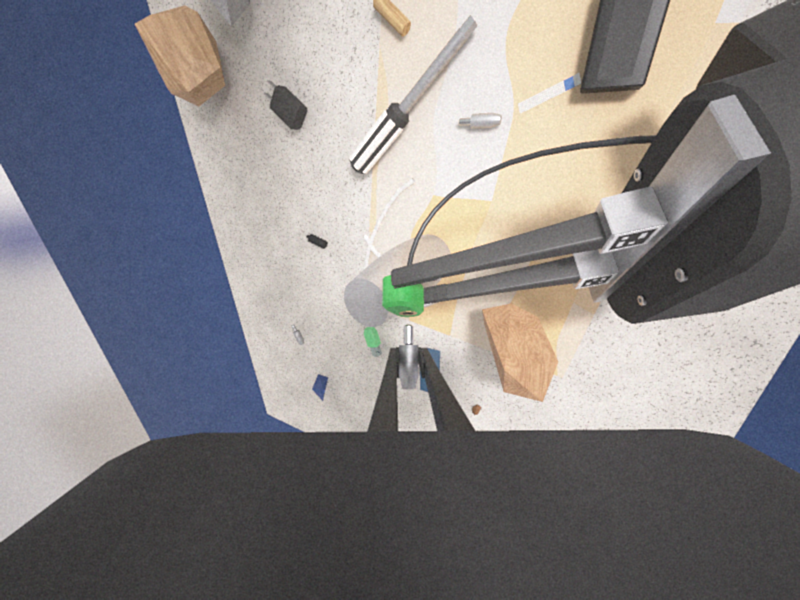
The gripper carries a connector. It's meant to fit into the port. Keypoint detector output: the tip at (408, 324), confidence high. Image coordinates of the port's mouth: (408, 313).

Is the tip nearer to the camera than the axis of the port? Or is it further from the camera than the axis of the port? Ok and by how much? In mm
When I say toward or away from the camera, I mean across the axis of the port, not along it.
Can't tell exactly from this view: probably between 2 mm further and 12 mm further. I'd look again from closer, or from another side.
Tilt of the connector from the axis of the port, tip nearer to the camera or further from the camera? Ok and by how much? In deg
nearer, 7°
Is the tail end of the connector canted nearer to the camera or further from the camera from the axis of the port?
further
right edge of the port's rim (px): (413, 313)
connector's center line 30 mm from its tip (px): (408, 381)
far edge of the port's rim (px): (408, 314)
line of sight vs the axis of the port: 76°
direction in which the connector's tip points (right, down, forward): [0.00, -0.99, 0.16]
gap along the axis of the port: 5 mm
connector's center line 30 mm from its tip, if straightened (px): (409, 381)
